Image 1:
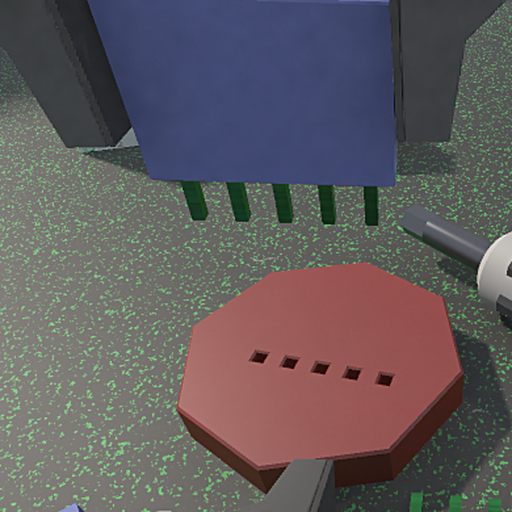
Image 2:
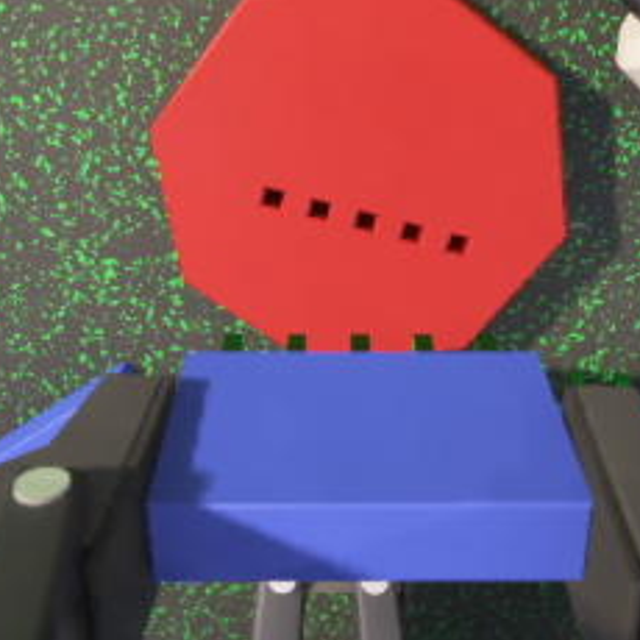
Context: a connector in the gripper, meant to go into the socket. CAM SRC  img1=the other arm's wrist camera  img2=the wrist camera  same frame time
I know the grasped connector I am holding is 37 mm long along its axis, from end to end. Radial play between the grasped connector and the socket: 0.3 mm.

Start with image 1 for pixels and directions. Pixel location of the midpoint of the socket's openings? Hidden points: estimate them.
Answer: (320, 367)

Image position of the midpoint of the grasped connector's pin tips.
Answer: (286, 219)

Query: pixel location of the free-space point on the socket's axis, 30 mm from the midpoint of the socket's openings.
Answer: (297, 266)

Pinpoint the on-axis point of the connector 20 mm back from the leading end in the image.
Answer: (268, 113)

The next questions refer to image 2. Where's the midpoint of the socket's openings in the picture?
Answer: (366, 223)

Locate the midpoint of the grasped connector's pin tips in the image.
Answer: (359, 342)

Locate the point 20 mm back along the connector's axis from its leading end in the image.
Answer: (364, 434)

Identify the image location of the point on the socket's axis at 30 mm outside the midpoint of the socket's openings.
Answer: (362, 304)

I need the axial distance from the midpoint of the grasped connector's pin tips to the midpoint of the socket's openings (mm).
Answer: 40.8

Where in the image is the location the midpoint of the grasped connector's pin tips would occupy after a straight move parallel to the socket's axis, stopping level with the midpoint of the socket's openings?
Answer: (366, 222)

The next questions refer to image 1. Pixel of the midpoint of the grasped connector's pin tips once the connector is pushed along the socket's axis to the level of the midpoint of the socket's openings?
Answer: (320, 367)

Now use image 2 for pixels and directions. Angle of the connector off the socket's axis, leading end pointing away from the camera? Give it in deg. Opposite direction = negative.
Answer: -1

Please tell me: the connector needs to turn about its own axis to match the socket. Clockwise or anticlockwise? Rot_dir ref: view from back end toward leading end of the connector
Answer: clockwise

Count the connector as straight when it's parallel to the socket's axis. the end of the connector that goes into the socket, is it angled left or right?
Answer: left

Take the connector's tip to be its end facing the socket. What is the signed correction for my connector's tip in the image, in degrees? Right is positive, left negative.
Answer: 3°

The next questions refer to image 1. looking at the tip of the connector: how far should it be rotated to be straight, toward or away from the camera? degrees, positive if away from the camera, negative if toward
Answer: -2°

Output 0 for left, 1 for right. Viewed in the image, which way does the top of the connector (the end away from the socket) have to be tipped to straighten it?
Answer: 0

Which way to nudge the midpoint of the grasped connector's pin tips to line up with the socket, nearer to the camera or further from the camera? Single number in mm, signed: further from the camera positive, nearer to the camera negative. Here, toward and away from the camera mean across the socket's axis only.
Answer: -0.1
